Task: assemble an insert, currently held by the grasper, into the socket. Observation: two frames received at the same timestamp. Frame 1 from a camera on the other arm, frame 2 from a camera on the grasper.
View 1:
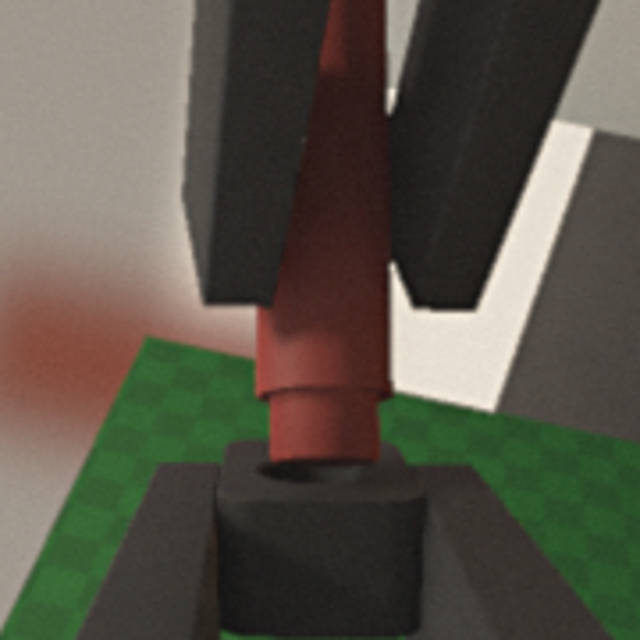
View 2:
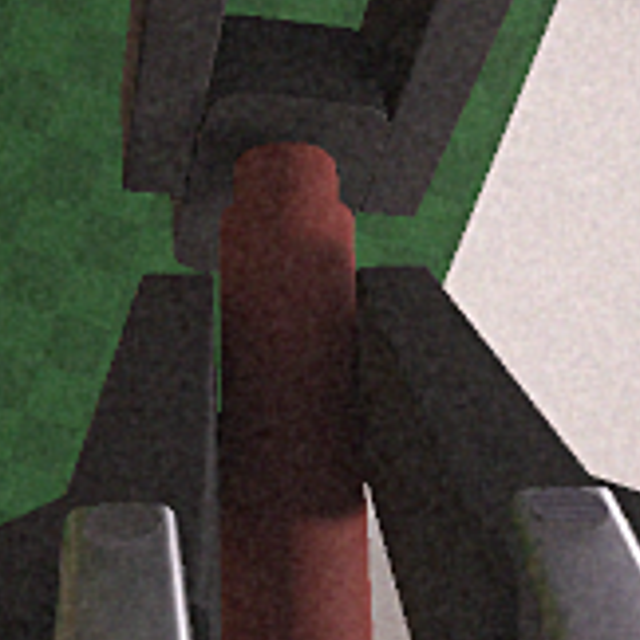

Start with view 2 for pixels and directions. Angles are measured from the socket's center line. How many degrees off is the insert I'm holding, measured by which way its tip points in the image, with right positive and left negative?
6°

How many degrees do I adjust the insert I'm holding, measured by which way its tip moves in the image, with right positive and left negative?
-6°

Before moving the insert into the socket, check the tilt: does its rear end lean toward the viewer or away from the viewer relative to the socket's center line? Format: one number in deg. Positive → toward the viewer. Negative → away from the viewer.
-18

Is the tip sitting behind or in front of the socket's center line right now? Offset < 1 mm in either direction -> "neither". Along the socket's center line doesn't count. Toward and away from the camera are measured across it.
in front

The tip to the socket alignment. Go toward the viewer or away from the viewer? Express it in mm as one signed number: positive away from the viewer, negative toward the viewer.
5.2

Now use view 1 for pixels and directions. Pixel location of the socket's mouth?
(313,469)

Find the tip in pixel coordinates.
(325,462)

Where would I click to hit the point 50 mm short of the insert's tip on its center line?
(322,61)

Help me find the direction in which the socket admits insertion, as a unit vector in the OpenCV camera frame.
[0.00, 0.98, 0.18]

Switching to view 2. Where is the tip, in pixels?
(285,165)

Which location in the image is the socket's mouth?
(283,182)

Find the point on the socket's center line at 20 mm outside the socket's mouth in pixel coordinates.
(299,301)

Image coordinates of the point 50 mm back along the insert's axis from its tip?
(293,582)

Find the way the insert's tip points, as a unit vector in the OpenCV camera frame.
[0.00, -0.90, 0.45]

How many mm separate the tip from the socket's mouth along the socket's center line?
2.1 mm

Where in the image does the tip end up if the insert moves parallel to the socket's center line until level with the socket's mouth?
(283,153)

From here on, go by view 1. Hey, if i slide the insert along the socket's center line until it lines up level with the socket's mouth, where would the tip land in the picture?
(325,479)
